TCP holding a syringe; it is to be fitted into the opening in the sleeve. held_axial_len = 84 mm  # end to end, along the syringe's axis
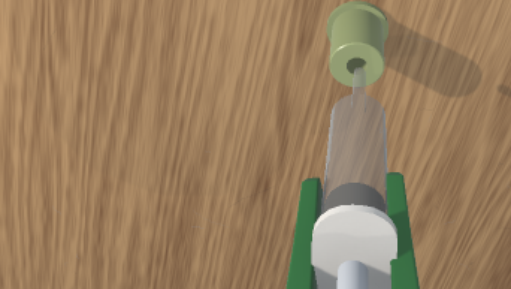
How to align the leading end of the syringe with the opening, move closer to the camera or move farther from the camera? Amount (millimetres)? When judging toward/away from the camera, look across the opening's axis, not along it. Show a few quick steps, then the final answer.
Leading end at (359, 72), opening at (356, 66)
Gap along the axis ≈ 8.5 mm
Pushed straight in, it lands at (359, 55)
Its miss has a component of 11.2 px closer to the camera
Scale that way ≈ 2.47 px/mm
Offset = 11.2 / 2.47 = 4.5 mm
Answer: Farther, 4.5 mm

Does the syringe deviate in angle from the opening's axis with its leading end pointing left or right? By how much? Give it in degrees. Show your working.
Leading end at (359, 72)
50 mm back along its center line: (355, 198)
If it were straight, that would be at (358, 216)
The difference has a component of 2.8 px left
At about 4.37 px/mm, that's 2.8 / 4.37 = 0.6 mm
Its tail end leans asin(0.6 / 50) = 1° that way, so its leading end points right
Answer: Right, 1 deg

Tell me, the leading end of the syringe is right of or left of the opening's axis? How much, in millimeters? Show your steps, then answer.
Leading end at (359, 72), opening at (356, 66)
Gap along the axis ≈ 8.5 mm
Pushed straight in, it lands at (359, 55)
Its miss has a component of 2.8 px right
Scale that way ≈ 3.06 px/mm
Offset = 2.8 / 3.06 = 0.9 mm
Answer: Right, 0.9 mm

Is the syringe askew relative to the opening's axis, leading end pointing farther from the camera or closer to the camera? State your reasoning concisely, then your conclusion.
If it were straight, the syringe would be seen about 40° from end-on
It's seen about 33° from end-on
Its tail end leans 40 - 33 = 7° closer to the camera, so its leading end points farther from the camera
Answer: Farther
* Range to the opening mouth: 19.3 cm
